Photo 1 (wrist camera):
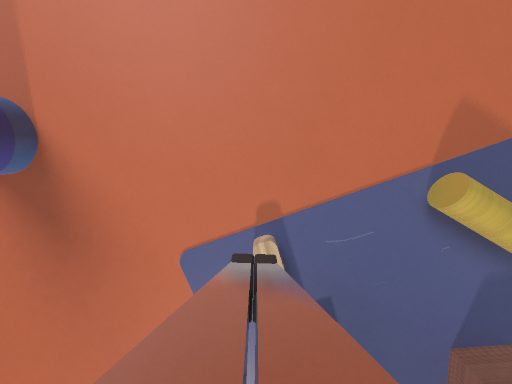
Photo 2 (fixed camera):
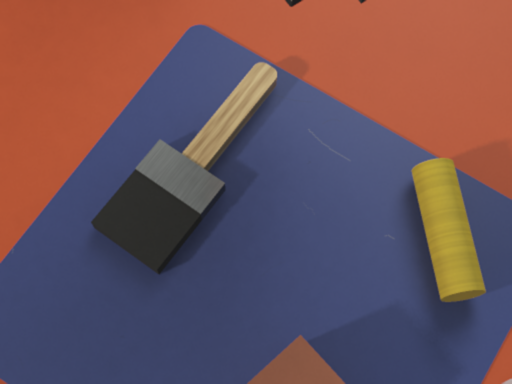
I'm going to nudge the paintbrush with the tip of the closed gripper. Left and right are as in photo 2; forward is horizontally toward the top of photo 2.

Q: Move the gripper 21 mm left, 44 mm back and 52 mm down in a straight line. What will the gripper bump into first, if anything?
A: Nothing
